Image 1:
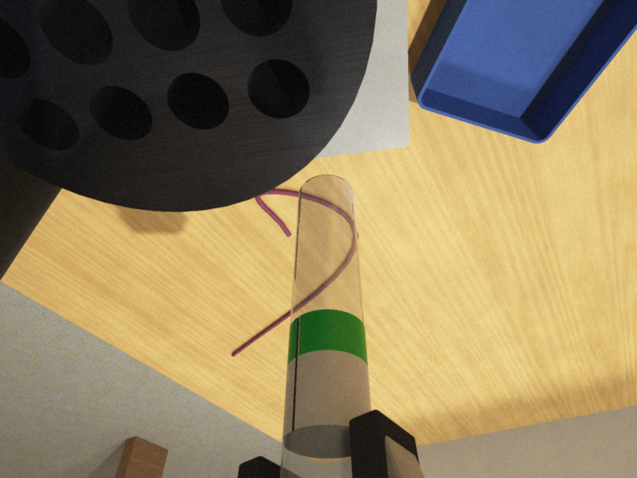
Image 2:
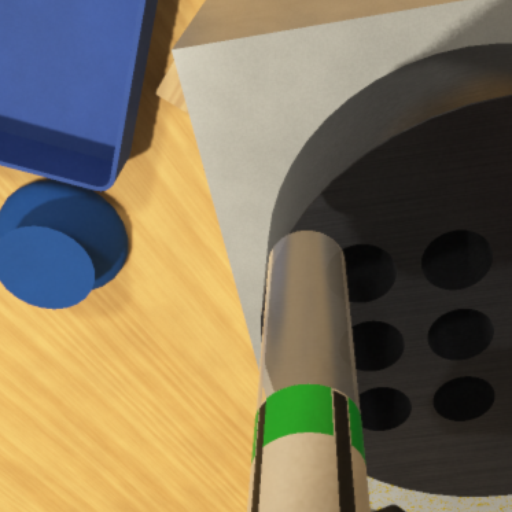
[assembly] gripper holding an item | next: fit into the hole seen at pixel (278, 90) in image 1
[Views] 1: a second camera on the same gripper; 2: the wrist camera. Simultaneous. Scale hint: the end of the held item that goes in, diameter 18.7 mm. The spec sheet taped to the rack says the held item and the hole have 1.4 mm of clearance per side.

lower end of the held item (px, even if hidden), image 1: [326, 195]
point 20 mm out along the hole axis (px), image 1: [273, 120]
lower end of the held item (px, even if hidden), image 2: [306, 261]
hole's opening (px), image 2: [361, 274]
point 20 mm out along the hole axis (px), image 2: [366, 314]
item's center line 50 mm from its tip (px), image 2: [307, 411]
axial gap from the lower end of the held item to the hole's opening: 0.028 m
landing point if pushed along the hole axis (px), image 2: [306, 207]
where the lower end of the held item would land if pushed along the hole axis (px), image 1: [326, 147]

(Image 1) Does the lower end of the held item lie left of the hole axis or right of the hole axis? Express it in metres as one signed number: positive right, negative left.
0.018

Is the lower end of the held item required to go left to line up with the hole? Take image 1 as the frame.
yes

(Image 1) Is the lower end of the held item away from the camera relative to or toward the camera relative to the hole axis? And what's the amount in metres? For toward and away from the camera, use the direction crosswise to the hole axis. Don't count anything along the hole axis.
away, 0.022 m

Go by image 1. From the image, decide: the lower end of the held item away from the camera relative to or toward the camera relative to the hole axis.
away

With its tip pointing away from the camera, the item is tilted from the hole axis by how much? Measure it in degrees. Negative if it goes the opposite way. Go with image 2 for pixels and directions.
0
